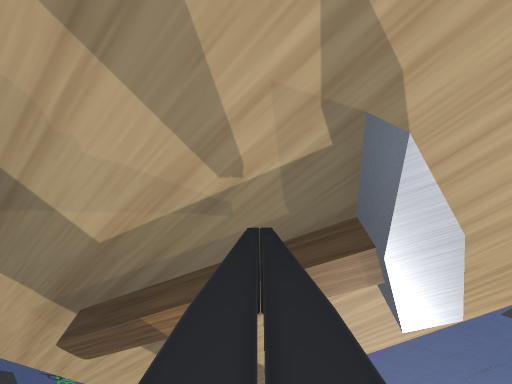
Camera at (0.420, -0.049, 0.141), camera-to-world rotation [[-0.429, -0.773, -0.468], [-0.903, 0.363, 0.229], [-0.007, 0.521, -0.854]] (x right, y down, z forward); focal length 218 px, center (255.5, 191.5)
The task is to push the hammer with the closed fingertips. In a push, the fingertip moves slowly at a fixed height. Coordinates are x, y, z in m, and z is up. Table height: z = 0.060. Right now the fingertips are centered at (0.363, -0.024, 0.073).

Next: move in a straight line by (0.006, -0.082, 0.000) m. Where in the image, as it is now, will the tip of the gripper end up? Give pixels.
(485, 139)

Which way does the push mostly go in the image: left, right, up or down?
right

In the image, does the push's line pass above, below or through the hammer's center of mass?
Above it

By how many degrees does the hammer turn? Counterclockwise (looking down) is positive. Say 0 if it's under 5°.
-35
